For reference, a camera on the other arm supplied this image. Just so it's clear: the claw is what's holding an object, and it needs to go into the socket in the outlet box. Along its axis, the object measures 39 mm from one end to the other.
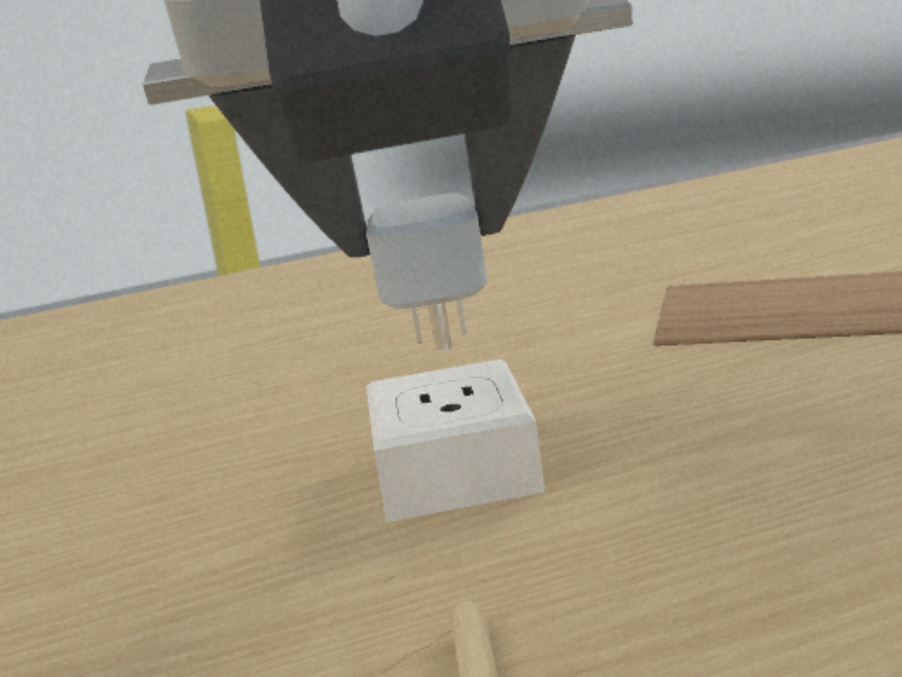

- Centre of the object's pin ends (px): [442, 342]
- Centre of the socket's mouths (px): [448, 400]
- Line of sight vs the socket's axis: 69°
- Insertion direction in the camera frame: [0.13, 0.96, 0.26]
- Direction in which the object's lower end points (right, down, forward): [0.15, 0.95, 0.26]
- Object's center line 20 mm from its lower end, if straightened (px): [432, 274]
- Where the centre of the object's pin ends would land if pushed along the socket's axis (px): [452, 405]
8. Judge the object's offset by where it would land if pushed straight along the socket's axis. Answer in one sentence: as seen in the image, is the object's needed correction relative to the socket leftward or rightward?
Its needed correction is leftward.
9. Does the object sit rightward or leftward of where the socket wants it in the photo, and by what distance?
Rightward, 1.0 mm
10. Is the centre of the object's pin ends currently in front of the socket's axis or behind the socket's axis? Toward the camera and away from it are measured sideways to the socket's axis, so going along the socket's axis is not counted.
In front
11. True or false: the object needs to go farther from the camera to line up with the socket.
True
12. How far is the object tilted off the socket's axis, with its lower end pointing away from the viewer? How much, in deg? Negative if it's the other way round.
0
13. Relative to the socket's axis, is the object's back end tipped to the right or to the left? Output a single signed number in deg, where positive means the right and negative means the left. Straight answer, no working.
-1
